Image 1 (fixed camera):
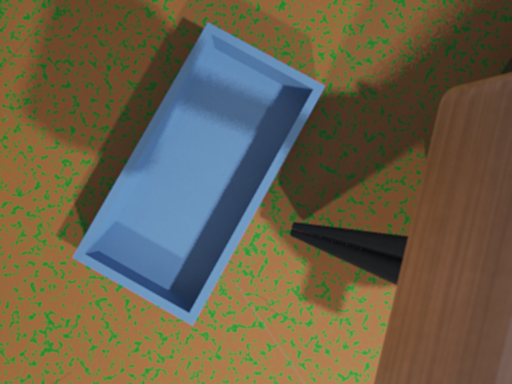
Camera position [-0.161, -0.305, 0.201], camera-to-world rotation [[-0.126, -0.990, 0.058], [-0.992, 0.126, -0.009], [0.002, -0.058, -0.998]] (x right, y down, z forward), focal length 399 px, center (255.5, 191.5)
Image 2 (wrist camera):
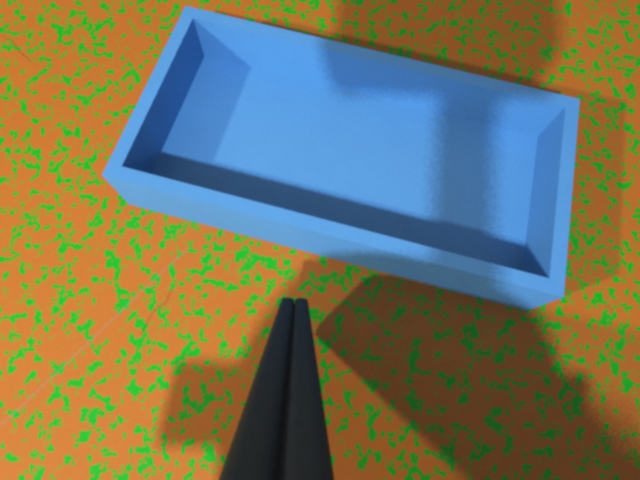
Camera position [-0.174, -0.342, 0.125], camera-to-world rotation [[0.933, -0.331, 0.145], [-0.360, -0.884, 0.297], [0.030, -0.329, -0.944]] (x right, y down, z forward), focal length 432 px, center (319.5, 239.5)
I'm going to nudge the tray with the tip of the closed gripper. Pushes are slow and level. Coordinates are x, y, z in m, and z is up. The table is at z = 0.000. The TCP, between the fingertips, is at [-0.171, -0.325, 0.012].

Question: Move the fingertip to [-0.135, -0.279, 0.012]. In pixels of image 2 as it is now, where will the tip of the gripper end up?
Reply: [354, 136]

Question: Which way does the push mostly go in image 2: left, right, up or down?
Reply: up

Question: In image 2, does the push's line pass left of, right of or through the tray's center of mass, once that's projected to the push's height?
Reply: Through it

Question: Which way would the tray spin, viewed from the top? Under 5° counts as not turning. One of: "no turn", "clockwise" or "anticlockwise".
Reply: no turn
